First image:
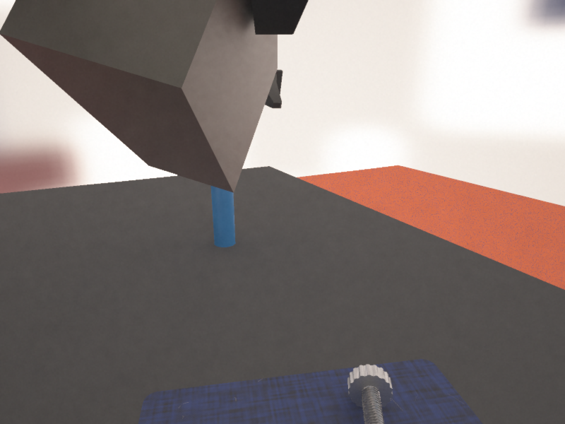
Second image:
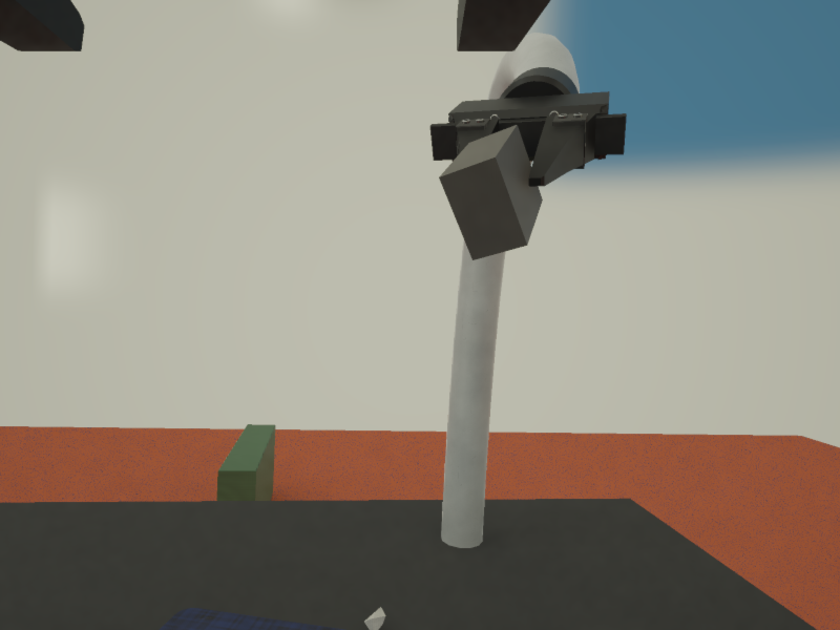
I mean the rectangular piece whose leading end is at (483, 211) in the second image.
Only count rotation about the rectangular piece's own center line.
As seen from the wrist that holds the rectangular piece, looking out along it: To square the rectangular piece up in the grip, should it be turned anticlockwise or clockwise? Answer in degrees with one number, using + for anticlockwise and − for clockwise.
+17.8

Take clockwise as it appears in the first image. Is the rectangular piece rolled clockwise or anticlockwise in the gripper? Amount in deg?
Clockwise, 17.8°
